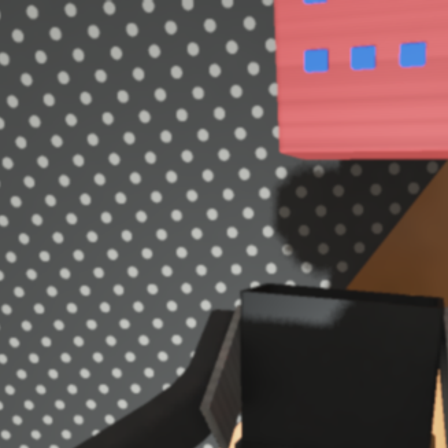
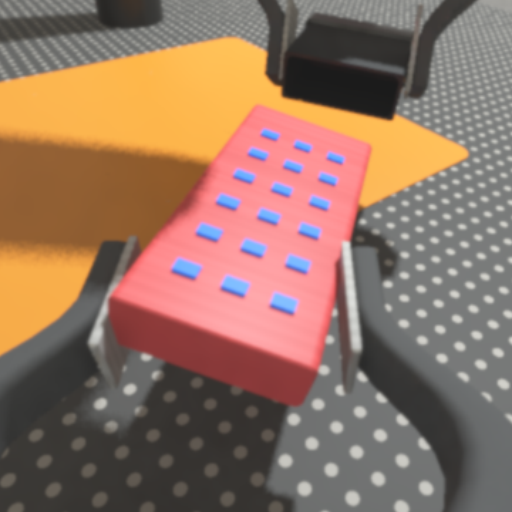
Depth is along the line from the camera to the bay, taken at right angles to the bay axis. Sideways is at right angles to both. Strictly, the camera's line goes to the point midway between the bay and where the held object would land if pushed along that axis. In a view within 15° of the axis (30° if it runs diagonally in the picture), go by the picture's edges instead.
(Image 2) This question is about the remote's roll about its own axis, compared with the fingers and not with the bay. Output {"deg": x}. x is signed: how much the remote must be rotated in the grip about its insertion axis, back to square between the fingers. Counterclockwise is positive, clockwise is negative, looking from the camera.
{"deg": 13}

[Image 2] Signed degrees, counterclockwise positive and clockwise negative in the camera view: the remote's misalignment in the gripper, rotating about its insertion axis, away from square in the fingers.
-13°

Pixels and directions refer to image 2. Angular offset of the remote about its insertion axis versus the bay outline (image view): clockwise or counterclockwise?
clockwise

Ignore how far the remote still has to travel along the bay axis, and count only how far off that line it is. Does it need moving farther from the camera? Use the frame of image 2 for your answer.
No.

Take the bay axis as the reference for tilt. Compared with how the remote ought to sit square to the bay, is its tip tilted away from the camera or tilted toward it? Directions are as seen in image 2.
Away from the camera

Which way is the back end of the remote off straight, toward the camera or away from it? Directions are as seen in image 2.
Toward the camera, by 3°.
